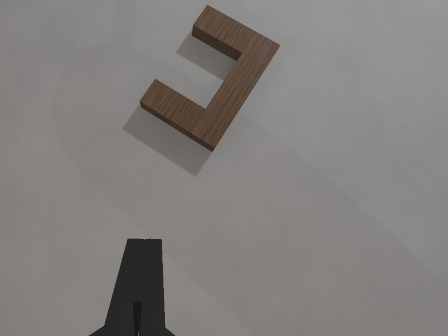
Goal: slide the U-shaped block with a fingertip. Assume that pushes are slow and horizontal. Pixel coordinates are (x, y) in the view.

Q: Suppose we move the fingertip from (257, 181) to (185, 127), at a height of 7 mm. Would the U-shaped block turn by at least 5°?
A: Yes

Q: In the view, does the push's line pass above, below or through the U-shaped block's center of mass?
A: Below it

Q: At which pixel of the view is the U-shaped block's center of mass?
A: (216, 81)

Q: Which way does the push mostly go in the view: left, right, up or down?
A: left
